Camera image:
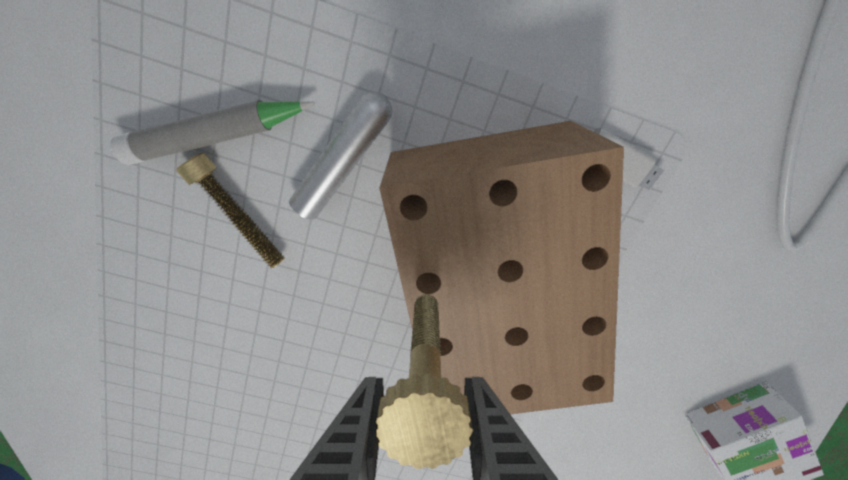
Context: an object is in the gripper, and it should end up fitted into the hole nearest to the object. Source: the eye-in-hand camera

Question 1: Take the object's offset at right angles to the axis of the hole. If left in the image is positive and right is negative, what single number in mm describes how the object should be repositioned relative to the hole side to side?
-1.2 mm
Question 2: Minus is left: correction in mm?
1.2 mm
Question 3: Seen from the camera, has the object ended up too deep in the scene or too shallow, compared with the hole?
Too deep
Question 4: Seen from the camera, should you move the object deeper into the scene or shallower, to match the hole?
Shallower
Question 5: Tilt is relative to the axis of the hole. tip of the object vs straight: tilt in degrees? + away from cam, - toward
+6°
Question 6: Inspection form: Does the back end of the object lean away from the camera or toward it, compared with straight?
The back end leans 6° toward the camera.
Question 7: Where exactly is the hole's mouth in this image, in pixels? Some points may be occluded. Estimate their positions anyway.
(428, 283)
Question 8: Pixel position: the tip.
(426, 304)
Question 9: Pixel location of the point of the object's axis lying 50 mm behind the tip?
(425, 370)
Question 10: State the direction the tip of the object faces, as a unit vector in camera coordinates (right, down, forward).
[0.02, -0.33, 0.94]
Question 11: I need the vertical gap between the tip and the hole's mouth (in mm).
10.3 mm
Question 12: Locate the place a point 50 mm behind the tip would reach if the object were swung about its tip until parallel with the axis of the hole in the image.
(427, 383)
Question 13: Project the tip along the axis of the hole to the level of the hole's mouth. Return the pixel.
(426, 292)
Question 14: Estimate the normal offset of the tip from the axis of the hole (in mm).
5.6 mm
